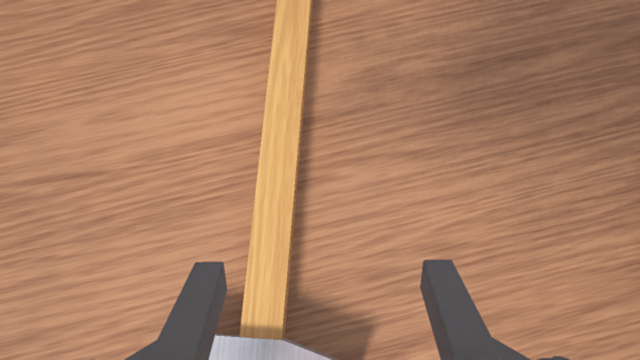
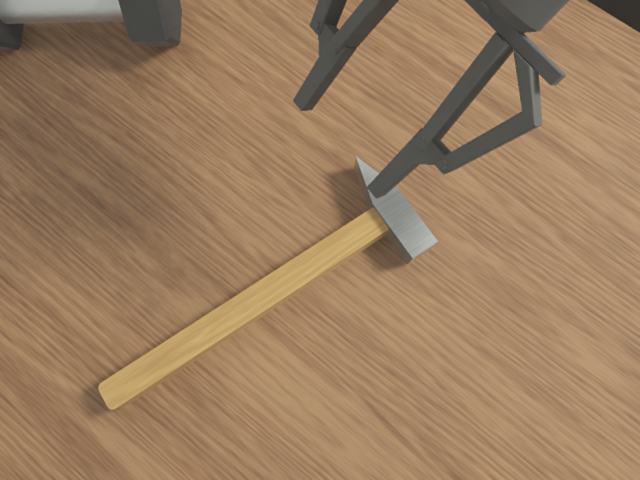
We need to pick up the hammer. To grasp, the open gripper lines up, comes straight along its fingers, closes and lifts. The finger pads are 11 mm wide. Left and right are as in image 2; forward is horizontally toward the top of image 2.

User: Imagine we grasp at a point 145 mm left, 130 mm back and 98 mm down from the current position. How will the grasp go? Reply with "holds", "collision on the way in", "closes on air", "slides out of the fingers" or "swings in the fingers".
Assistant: swings in the fingers
